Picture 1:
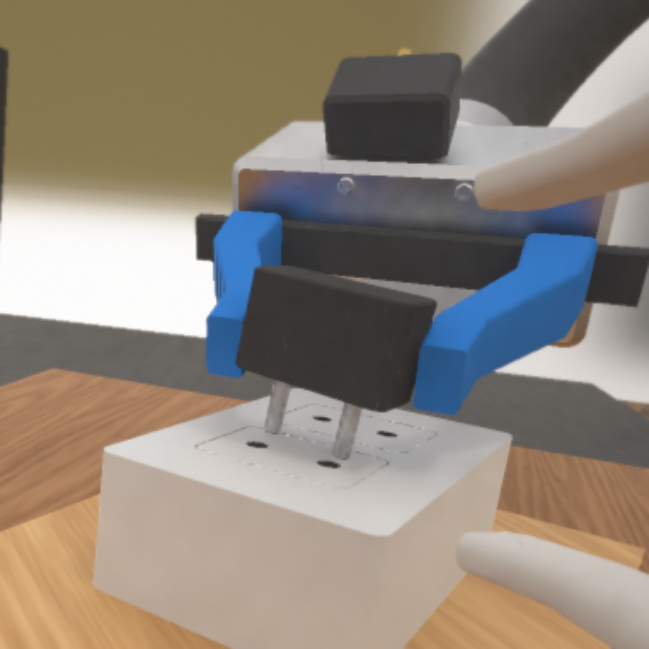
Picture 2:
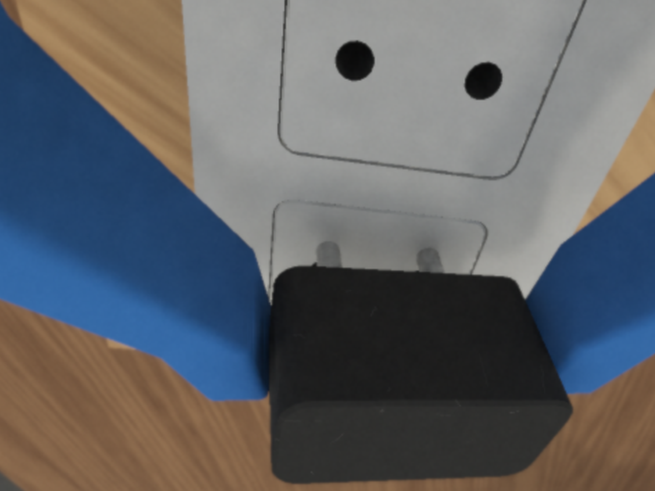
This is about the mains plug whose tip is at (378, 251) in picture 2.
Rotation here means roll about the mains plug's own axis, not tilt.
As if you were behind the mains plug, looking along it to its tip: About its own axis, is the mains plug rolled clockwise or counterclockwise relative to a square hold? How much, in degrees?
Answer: Clockwise, 10°
